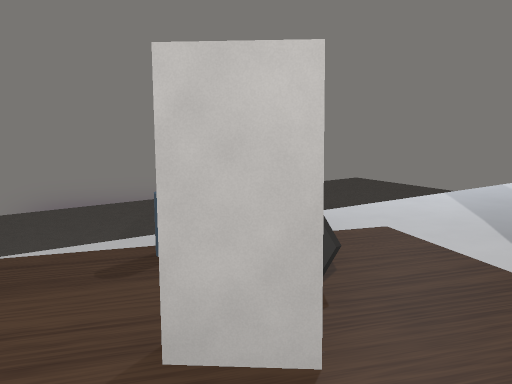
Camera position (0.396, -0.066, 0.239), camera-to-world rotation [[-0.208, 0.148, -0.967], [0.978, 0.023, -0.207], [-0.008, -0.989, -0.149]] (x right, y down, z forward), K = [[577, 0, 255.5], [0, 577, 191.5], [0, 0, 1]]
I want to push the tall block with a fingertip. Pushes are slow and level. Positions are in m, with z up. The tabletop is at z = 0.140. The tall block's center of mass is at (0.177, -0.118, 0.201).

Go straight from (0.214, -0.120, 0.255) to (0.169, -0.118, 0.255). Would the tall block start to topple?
Yes
